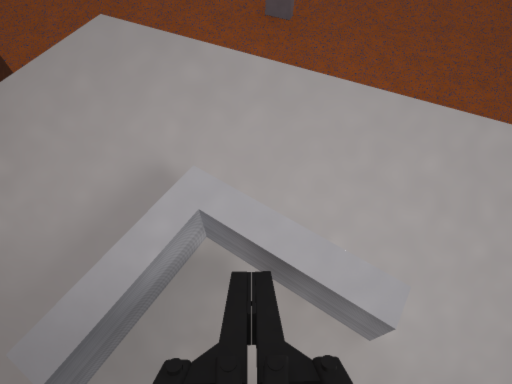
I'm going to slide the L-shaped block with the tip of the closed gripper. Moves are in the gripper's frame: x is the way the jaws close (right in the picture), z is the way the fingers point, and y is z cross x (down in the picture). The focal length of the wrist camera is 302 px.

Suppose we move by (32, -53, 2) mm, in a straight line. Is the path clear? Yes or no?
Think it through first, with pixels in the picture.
Path of the gripper's tip: (251, 286) to (332, 168)
Height above the table: 18 mm to 60 mm
After 7 mm, a finger hits the L-shaped block at (279, 258).
Answer: No
